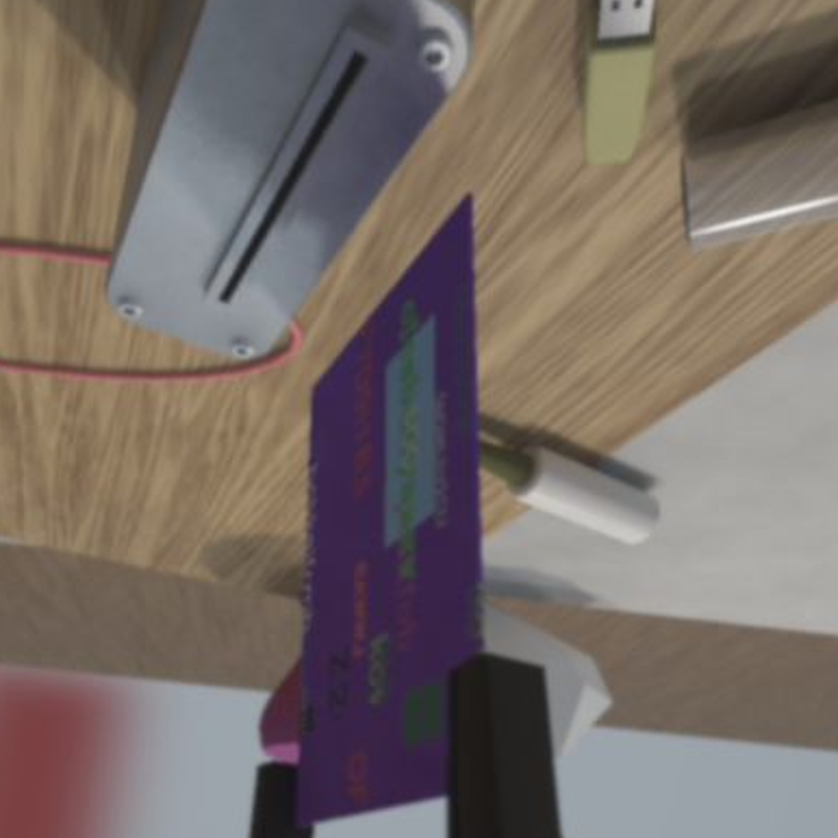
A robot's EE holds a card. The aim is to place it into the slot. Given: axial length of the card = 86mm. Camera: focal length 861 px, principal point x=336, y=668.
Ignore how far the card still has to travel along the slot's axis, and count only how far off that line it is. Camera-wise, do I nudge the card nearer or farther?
nearer

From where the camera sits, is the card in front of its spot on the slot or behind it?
behind

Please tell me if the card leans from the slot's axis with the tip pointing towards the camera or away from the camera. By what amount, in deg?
Away, 2°

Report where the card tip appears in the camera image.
x=379, y=305

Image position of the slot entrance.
x=279, y=200

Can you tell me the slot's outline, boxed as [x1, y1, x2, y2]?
[219, 56, 365, 301]

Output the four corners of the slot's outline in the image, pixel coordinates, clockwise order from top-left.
x=353, y=56, x=365, y=62, x=228, y=301, x=219, y=298

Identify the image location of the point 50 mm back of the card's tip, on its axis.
x=376, y=577

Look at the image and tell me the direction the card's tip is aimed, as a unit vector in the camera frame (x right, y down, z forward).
[0.02, -0.96, 0.28]

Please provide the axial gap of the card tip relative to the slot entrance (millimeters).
4.7 mm

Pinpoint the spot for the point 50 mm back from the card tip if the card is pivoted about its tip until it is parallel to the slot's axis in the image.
x=354, y=579

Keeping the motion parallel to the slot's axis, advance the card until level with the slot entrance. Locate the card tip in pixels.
x=381, y=282
